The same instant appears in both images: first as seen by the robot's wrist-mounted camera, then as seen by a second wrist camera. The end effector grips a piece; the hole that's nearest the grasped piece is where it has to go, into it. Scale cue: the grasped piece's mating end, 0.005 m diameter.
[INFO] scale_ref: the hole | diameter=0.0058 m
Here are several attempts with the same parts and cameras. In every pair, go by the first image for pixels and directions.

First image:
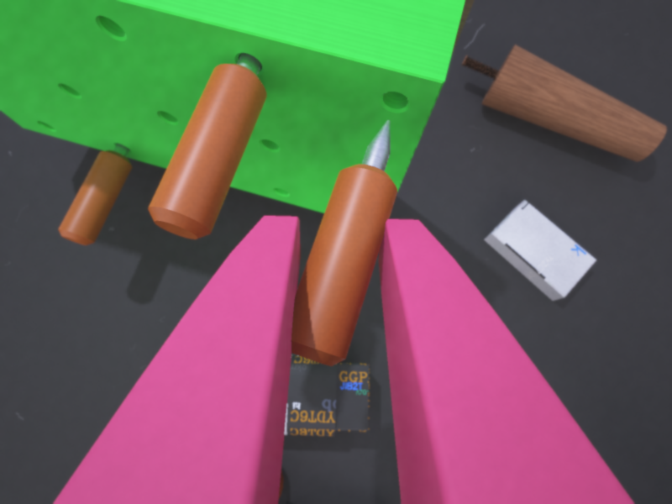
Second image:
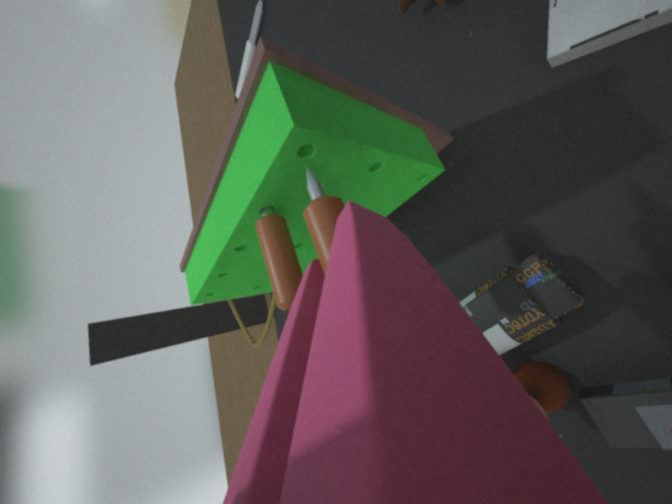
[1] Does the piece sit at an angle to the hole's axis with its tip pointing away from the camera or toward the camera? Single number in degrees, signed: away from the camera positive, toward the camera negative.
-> -2.2
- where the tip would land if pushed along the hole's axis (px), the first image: (395, 96)

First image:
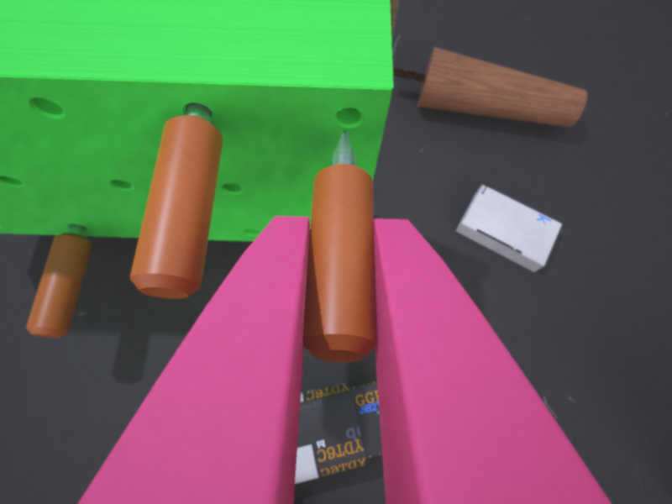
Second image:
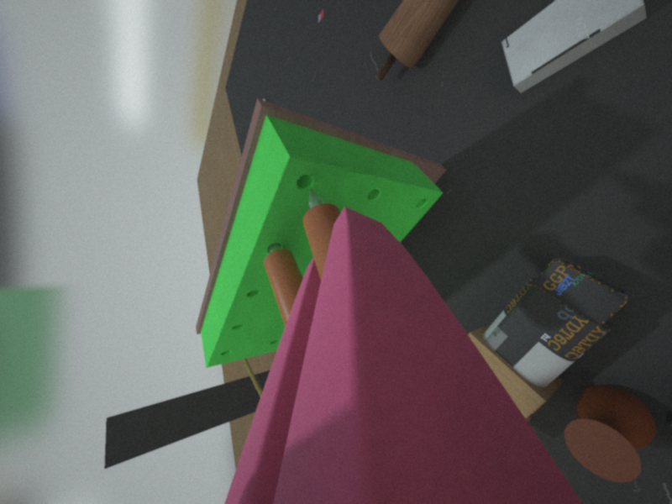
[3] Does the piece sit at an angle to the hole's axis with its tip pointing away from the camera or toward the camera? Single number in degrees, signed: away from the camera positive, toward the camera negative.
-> 7.9
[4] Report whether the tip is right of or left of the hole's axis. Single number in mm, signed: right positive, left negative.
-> -1
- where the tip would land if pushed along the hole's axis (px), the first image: (345, 123)

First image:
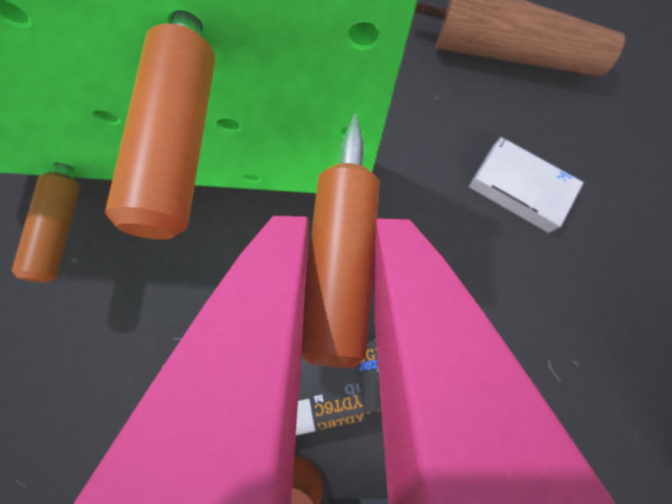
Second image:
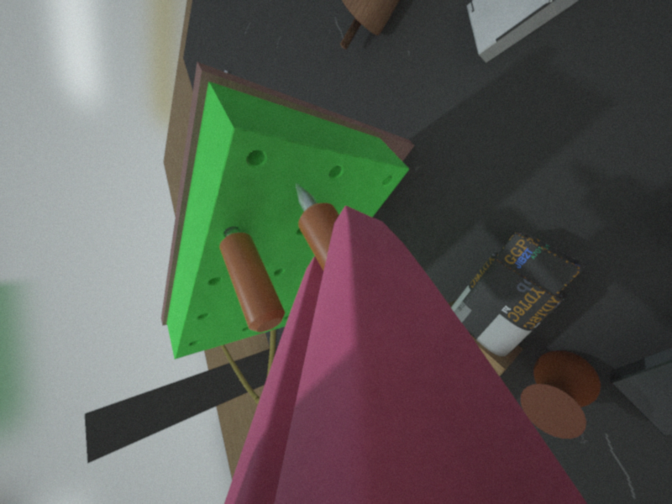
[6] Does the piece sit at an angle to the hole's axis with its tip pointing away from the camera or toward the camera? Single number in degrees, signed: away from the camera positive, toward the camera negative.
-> -1.5
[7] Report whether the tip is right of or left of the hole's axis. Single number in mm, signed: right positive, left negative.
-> -1
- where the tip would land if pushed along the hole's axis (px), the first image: (357, 73)
